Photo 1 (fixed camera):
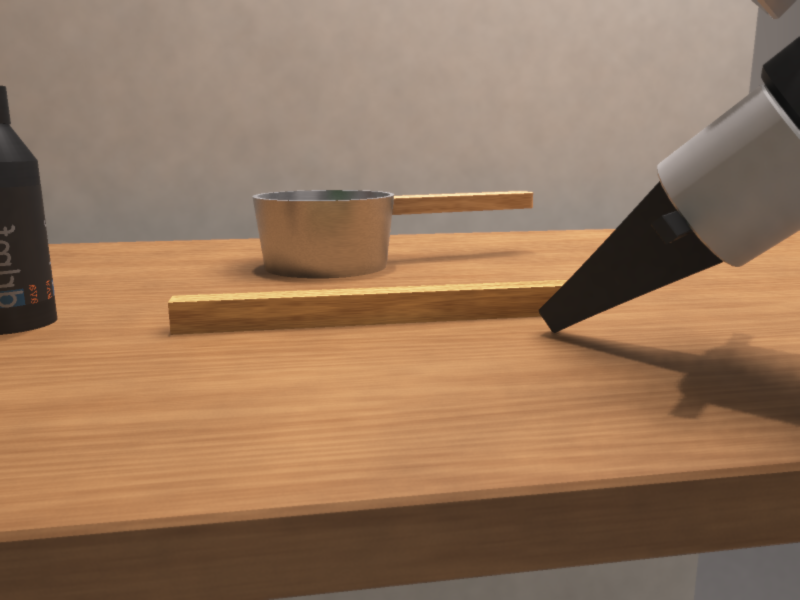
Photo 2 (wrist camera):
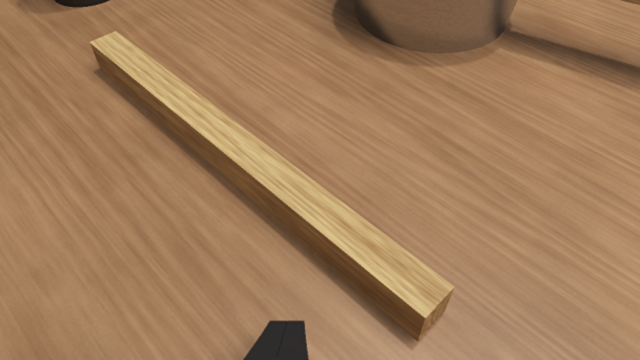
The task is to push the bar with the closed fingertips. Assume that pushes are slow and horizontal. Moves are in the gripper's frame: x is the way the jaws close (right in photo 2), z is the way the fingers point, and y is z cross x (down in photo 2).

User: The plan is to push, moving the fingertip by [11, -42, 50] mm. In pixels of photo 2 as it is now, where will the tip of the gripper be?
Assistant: [321, 195]

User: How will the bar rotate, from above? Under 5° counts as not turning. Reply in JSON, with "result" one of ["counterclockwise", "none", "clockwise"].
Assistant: {"result": "counterclockwise"}
